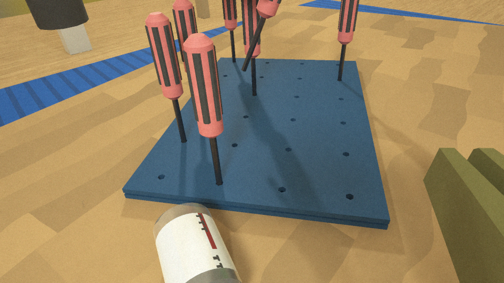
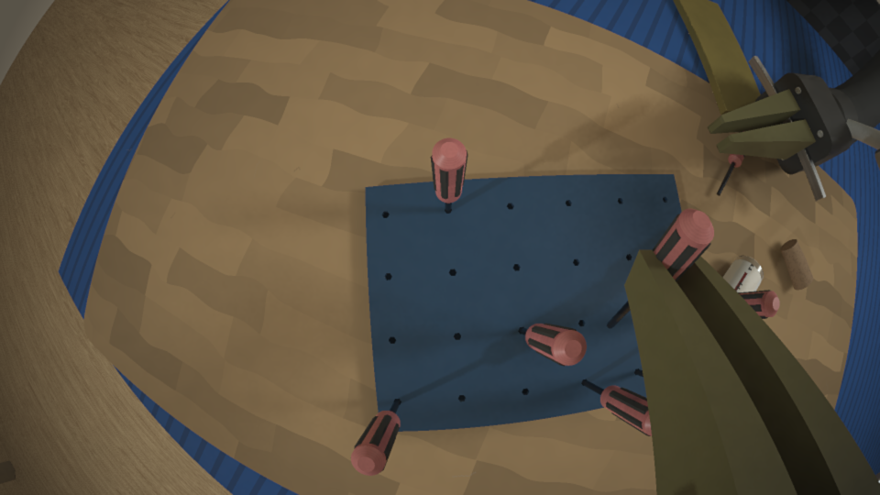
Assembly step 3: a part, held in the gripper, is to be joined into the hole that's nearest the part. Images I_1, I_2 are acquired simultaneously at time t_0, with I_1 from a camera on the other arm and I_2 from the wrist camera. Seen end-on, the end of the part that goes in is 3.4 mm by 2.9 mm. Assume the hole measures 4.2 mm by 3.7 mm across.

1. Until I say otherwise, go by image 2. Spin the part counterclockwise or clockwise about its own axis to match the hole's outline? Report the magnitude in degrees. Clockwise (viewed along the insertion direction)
Hard to tell from this view: somewhere between 12 deg clockwise and 29 deg counterclockwise. A closer look or another angle would help.
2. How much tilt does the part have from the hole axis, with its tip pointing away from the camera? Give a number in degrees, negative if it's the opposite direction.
9
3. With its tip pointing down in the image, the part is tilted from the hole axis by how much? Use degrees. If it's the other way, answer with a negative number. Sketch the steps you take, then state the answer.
Tip at [609, 325]
50 mm back along its center line: [657, 274]
If it were straight, that would be at [674, 332]
The difference has a component of 56.3 px up in the image
At about 3.11 px/mm, that's 56.3 / 3.11 = 18.1 mm
Its rear end leans asin(18.1 / 50) = 21° that way, so its tip points down in the image
Final answer: 21
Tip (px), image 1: [243, 70]
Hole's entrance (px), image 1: [245, 116]
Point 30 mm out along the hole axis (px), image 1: [243, 77]
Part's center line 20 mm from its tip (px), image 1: [254, 41]
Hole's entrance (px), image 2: [581, 323]
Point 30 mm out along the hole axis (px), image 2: [605, 326]
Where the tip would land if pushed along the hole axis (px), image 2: [581, 322]
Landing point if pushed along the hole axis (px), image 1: [246, 117]
